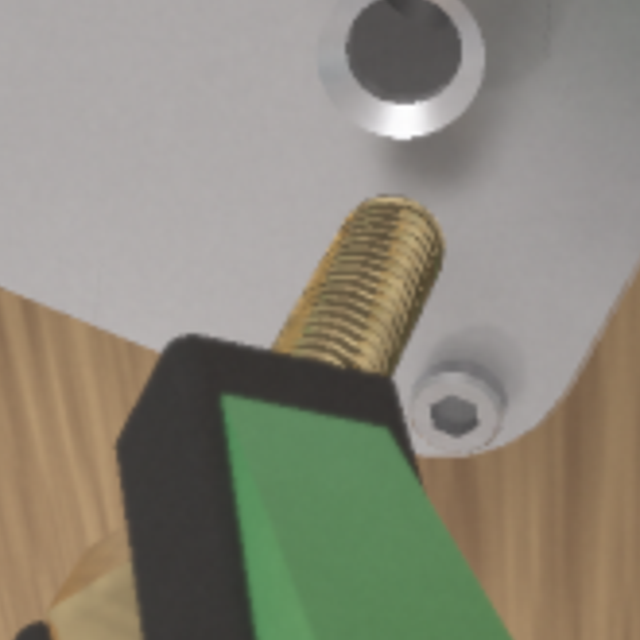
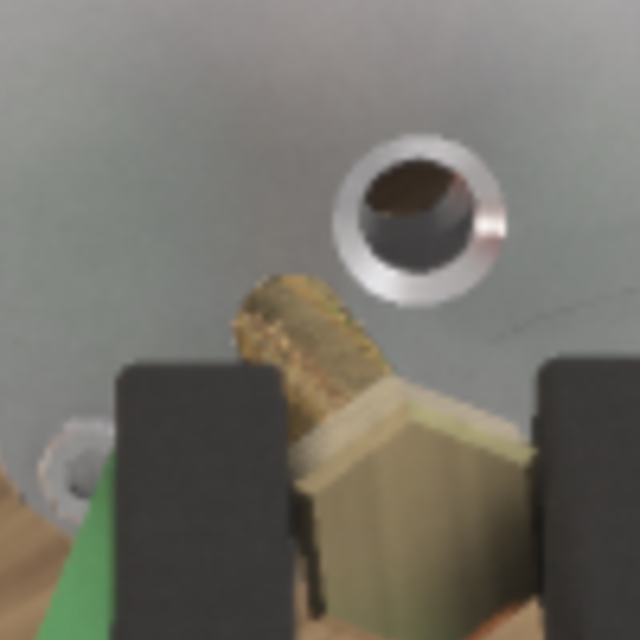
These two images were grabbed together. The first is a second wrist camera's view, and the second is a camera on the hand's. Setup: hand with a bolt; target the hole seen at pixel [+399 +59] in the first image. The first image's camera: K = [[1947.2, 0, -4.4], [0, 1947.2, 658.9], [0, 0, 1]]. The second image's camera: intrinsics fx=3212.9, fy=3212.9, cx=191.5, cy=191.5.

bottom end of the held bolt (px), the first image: [392, 244]
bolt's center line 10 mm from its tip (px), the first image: [351, 324]
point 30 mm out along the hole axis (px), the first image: [259, 362]
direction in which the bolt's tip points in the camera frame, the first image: [0.36, -0.56, 0.75]
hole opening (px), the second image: [419, 221]
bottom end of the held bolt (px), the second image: [290, 329]
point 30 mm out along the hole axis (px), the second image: [467, 370]
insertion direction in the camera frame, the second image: [0.00, -0.20, 0.98]
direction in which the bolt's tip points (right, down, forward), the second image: [-0.09, -0.15, 0.98]
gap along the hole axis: 5.2 mm
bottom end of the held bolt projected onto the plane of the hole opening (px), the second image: [287, 304]
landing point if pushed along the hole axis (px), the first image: [411, 198]

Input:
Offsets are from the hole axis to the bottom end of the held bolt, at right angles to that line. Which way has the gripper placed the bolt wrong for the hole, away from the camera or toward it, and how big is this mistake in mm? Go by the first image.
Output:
Away from the camera, 7.3 mm.

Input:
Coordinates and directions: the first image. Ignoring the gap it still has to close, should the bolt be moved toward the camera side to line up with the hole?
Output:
Yes

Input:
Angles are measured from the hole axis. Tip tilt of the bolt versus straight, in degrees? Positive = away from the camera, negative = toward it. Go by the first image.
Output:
+6°

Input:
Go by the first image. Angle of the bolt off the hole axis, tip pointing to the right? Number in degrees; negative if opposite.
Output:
2

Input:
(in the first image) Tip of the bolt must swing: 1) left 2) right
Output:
1

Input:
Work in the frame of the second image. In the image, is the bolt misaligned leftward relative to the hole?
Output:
Yes

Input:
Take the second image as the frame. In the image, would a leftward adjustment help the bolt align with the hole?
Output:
No
